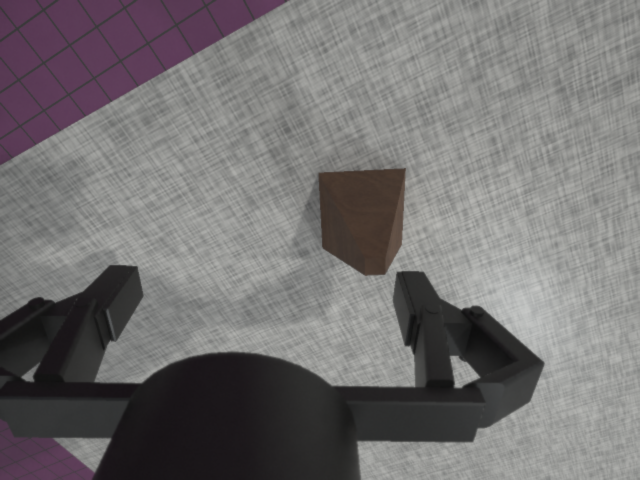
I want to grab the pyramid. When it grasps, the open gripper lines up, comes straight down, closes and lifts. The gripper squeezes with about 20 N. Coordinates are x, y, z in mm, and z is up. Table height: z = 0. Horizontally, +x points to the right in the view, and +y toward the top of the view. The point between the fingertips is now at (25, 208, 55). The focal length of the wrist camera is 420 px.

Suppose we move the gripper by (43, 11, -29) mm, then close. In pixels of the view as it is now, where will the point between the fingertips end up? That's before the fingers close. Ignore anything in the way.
(369, 226)

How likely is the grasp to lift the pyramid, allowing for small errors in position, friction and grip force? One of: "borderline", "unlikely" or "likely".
likely

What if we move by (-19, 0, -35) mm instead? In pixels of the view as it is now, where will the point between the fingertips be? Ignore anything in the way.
(236, 241)

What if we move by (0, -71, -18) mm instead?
(280, 376)

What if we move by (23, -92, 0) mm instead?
(324, 433)

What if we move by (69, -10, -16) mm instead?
(427, 281)

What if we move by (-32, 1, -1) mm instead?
(189, 278)

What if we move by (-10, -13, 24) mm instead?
(236, 352)

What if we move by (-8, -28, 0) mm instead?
(253, 337)

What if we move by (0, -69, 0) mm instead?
(277, 403)
